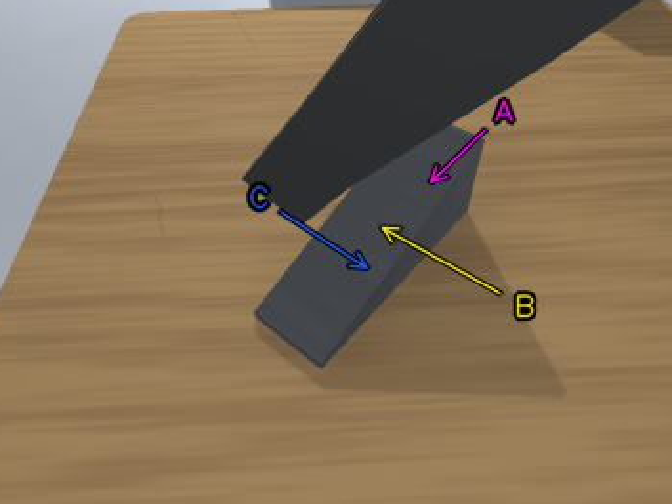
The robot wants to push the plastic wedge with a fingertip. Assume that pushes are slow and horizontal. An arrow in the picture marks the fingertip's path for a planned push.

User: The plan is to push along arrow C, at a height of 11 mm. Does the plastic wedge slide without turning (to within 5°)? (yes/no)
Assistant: no
